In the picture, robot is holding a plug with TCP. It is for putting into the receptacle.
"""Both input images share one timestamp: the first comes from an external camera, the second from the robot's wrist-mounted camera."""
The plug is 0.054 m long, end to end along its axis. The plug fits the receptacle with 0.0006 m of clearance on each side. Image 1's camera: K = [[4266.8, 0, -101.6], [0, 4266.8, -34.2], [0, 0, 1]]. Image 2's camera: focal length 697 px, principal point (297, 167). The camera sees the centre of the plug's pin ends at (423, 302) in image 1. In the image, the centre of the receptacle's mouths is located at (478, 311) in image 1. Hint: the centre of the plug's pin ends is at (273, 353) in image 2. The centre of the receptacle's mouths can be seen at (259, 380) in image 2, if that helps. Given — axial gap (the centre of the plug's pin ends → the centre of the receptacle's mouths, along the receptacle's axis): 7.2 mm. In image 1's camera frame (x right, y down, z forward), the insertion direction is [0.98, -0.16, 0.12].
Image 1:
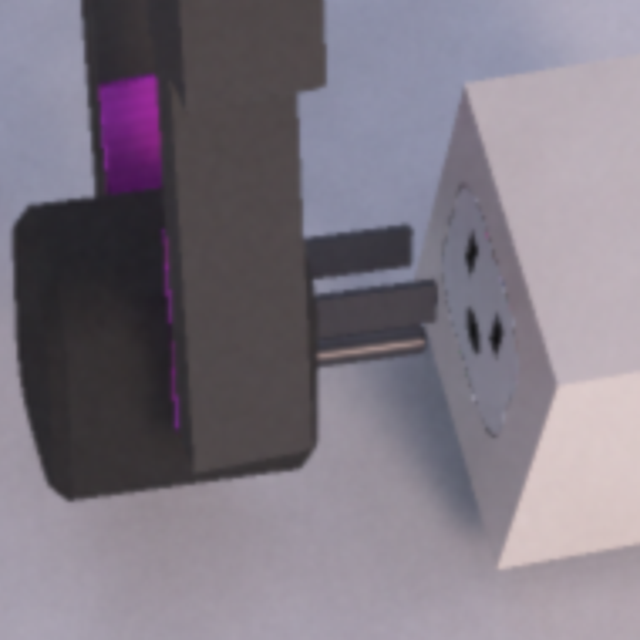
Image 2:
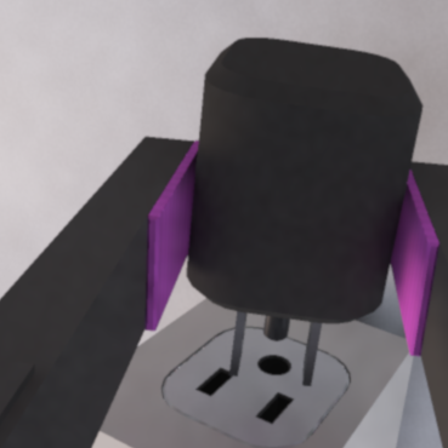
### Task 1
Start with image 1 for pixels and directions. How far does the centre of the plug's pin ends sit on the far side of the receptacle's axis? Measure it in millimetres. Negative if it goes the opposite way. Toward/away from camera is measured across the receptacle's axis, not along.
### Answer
0.6

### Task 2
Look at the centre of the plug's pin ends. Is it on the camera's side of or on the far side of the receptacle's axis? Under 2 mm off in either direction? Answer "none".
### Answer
none

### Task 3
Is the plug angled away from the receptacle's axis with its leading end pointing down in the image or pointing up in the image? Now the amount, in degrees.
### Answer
Down, 2°

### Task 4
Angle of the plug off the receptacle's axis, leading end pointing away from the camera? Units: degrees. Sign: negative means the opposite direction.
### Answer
-1

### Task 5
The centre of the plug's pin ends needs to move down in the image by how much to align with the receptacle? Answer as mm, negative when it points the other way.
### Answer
2.5

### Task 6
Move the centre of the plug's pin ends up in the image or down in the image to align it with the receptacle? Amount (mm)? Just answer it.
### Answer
Down, 2.5 mm

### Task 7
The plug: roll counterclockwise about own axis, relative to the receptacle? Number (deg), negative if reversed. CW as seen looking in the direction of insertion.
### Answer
26

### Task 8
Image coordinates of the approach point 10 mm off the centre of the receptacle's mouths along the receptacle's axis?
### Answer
(408, 323)

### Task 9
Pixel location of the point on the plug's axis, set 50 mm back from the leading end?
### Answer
(63, 350)

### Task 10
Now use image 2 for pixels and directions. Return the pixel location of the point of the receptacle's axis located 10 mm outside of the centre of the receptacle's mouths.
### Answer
(264, 334)

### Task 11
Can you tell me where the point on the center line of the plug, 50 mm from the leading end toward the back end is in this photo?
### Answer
(312, 90)

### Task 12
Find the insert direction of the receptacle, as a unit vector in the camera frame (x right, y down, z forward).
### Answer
[-0.11, 0.94, 0.33]

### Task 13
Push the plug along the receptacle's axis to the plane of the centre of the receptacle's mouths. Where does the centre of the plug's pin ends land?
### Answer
(269, 386)

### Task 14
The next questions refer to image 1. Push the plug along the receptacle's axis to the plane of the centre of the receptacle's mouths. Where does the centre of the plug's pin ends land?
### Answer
(474, 293)

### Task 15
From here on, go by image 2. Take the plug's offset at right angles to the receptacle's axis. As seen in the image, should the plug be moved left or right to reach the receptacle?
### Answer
Left

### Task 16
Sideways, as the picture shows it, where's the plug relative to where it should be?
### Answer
Too far right
